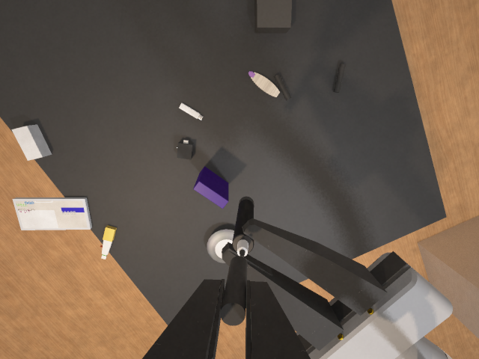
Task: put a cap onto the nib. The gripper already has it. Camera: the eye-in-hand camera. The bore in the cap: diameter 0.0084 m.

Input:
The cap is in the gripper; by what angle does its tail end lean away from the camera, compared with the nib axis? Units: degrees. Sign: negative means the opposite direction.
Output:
-5

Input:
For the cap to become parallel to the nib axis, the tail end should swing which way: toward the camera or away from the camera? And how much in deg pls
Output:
Away, 5 degrees

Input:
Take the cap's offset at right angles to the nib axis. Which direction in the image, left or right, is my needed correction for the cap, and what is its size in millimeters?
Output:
Right, 2 mm

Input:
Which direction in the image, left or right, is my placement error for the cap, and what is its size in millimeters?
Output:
Left, 2 mm

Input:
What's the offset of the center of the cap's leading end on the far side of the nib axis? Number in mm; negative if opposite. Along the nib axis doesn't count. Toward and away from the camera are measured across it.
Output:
-1
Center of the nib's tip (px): (241, 257)
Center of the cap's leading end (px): (238, 264)
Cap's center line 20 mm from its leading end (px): (236, 281)
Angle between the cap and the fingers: 4 degrees
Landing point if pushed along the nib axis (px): (239, 255)
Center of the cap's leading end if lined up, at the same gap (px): (241, 265)
